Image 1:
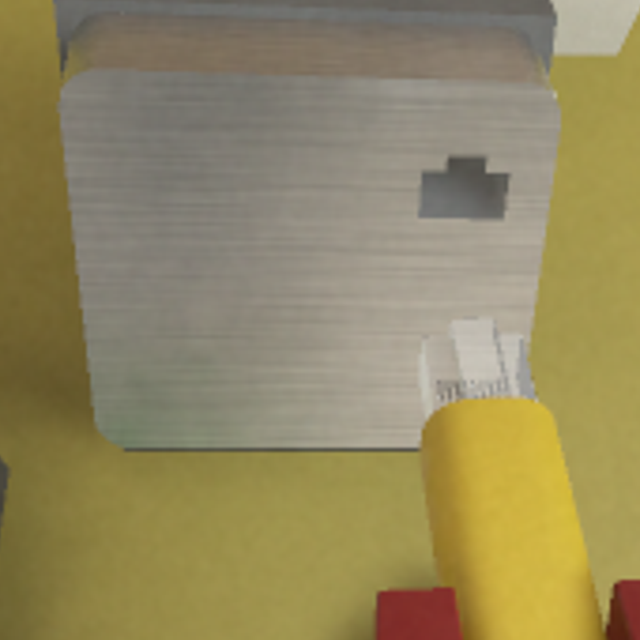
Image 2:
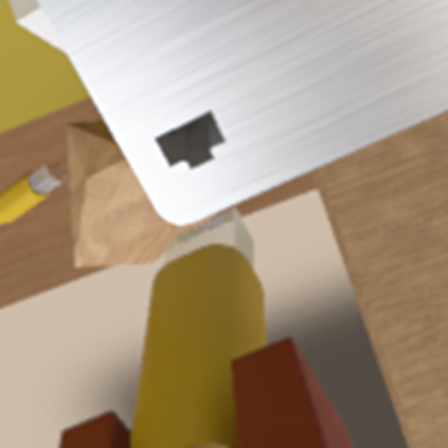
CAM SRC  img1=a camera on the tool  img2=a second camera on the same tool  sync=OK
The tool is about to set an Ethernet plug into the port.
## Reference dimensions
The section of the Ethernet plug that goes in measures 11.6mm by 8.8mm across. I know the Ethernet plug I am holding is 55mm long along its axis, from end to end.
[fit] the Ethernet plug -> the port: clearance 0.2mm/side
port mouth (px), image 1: (463,195)
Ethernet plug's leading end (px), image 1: (469,355)
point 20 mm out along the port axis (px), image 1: (481,273)
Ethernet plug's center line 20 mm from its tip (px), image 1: (492,473)
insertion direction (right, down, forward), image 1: [-0.10, -0.70, 0.70]
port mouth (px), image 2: (189,139)
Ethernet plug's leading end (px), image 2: (210,239)
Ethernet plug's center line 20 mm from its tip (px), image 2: (207,309)
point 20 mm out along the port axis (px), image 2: (190,195)
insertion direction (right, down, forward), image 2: [0.02, -0.71, 0.70]
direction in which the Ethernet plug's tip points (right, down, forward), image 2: [0.07, -0.66, 0.75]
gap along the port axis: 37.3 mm
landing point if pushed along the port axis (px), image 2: (205,128)
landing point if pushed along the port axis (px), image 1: (437,199)
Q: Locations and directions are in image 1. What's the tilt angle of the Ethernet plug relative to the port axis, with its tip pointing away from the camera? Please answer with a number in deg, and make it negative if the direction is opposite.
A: -5
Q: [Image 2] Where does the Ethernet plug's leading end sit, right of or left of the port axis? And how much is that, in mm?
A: 3.0 mm right
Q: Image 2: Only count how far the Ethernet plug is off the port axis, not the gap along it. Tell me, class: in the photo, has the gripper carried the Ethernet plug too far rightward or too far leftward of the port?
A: It has carried it too far rightward.
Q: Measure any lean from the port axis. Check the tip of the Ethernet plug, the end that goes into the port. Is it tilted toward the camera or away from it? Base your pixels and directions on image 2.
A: Away from it
